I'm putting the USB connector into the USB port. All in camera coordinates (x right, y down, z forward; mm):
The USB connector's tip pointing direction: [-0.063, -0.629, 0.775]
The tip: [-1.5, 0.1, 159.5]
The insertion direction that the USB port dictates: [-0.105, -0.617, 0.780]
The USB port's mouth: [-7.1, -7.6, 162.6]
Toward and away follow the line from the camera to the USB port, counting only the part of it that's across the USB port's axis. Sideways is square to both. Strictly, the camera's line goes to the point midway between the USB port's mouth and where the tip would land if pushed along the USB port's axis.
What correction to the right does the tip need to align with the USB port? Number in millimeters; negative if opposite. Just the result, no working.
-4

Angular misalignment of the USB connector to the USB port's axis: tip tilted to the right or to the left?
right

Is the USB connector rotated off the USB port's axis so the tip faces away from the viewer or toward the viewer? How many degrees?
0 degrees

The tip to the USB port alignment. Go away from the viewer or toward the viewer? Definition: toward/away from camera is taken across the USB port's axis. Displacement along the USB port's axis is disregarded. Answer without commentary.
toward
